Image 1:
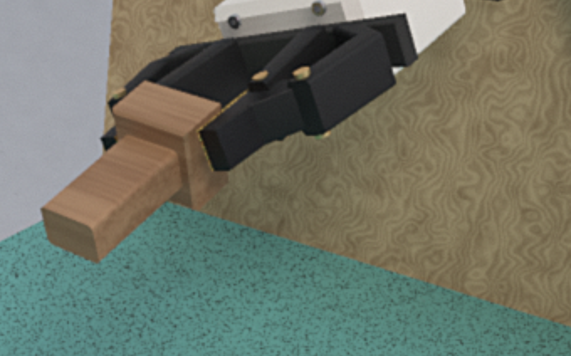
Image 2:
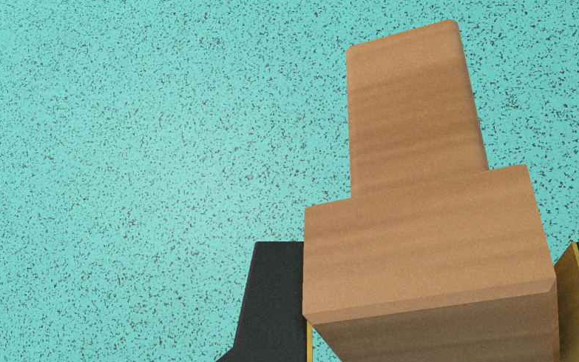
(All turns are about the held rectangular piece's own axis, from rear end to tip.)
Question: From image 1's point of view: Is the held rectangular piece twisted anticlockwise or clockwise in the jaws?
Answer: Clockwise
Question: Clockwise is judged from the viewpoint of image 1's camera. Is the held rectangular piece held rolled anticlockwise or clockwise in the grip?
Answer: Clockwise
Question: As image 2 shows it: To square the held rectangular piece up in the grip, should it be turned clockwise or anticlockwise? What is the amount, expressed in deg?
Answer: Clockwise, 20 degrees
